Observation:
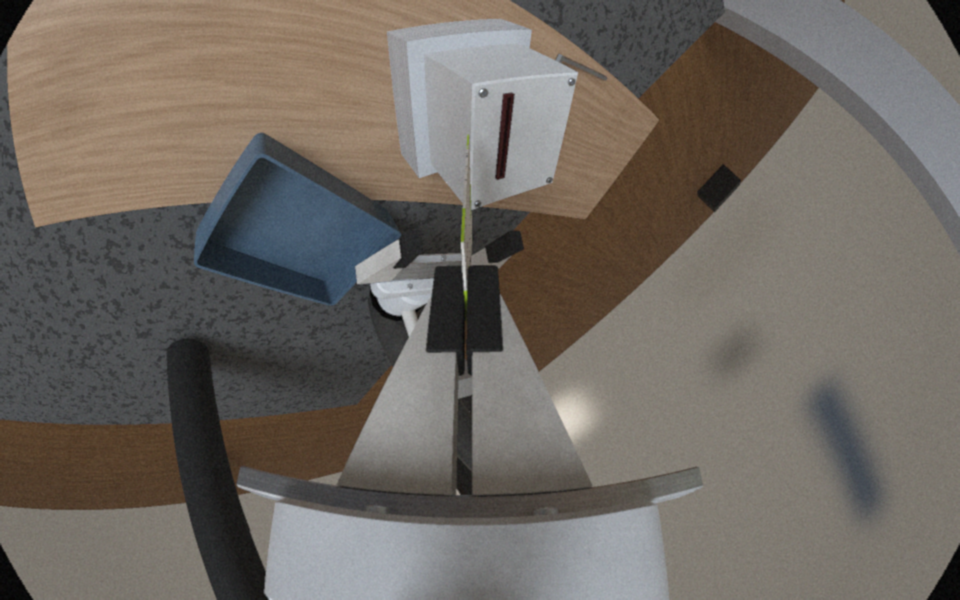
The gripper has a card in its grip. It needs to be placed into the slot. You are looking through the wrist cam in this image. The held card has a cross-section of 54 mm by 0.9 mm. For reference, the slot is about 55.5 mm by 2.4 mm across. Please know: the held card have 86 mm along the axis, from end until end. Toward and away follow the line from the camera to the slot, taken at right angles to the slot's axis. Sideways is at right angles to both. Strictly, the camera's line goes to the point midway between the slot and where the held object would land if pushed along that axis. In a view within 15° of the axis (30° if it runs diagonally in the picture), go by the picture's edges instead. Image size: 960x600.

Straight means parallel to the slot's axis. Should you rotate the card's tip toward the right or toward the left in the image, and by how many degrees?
Toward the left, 15.3°

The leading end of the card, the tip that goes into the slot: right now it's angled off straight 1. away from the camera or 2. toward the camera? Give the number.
1

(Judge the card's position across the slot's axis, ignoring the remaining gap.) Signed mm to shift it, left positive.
-30 mm
